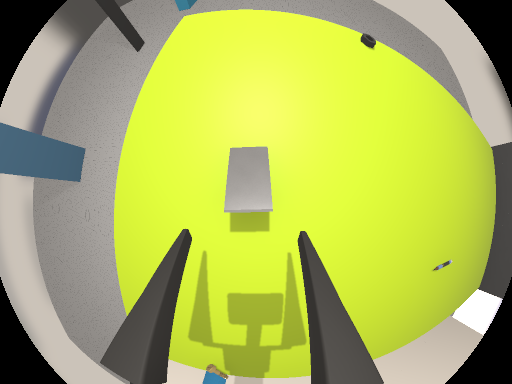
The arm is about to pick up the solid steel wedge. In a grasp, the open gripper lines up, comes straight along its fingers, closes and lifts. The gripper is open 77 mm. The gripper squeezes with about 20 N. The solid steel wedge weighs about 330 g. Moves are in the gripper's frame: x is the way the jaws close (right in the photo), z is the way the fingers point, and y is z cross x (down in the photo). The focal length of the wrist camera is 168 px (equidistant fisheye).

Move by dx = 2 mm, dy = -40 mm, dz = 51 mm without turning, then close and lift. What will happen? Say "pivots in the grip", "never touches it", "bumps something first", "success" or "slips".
never touches it
